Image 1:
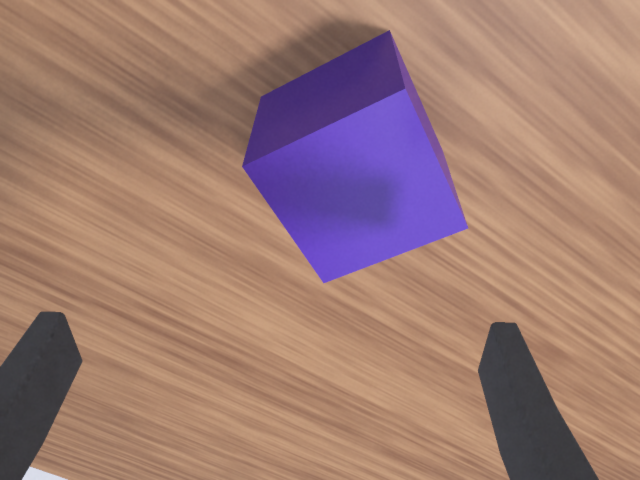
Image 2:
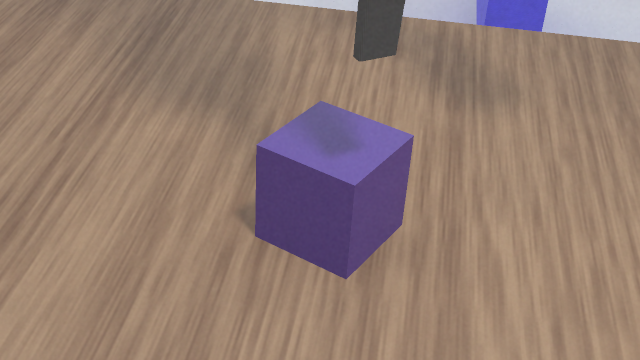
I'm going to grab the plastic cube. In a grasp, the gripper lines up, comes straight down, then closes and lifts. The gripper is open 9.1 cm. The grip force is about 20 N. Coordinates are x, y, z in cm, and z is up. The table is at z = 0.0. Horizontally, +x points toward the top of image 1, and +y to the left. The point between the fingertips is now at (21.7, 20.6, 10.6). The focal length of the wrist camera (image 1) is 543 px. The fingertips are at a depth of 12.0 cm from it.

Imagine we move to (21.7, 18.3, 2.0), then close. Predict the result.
It's held firmly, and lifts cleanly.

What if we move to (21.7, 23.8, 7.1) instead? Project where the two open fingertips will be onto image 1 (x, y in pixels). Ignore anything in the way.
(6, 242) and (338, 250)

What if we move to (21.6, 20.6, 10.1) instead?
(82, 324) and (478, 334)
